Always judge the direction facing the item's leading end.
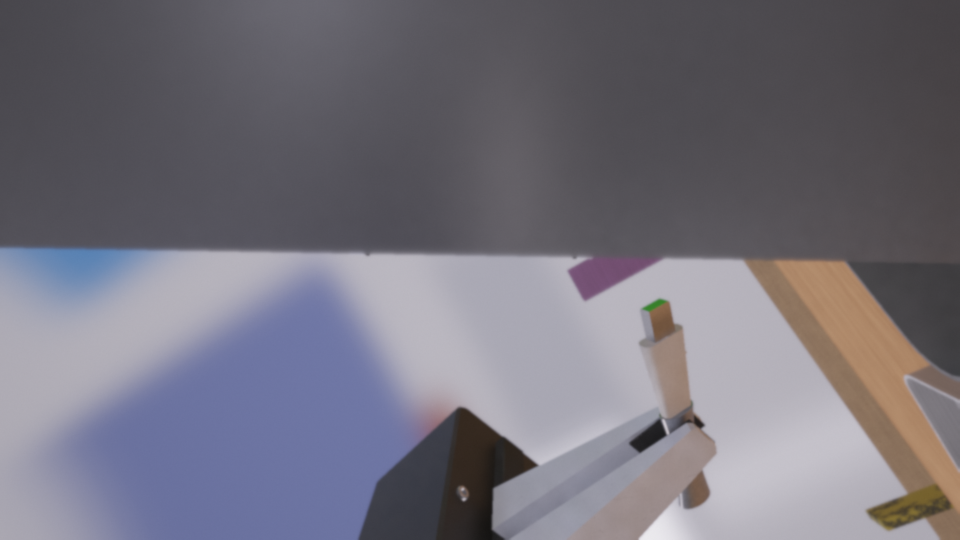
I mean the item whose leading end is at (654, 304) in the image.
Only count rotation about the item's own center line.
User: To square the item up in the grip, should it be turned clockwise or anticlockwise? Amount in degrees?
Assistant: 29.6 degrees clockwise
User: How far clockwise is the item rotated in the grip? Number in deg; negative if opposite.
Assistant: -29.6
